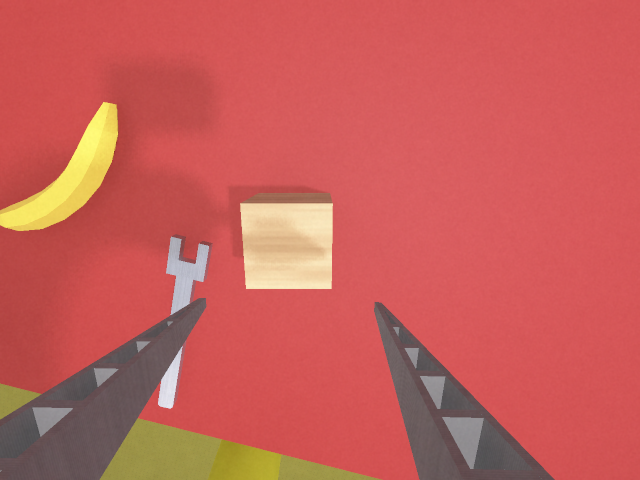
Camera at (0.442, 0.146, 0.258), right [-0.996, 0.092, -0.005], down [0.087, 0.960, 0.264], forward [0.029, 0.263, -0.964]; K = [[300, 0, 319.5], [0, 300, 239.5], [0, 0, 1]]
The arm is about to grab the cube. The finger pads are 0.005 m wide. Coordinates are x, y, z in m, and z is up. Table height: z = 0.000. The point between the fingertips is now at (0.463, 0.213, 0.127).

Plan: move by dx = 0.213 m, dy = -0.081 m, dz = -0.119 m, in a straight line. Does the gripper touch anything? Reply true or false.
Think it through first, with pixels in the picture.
Path of the gripper's tip: (290, 304) to (33, 167)
Height above the table: 0.127 m to 0.008 m
After 0.238 m, a finger hits the banana at (96, 171).
Answer: true

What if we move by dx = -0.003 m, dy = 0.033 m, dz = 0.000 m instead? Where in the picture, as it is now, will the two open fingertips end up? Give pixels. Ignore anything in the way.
(224, 360) and (382, 364)

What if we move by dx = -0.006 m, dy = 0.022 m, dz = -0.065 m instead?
(253, 287) and (368, 290)

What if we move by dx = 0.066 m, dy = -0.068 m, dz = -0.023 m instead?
(67, 169) and (229, 173)

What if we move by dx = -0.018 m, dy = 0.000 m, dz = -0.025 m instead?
(254, 279) and (399, 282)
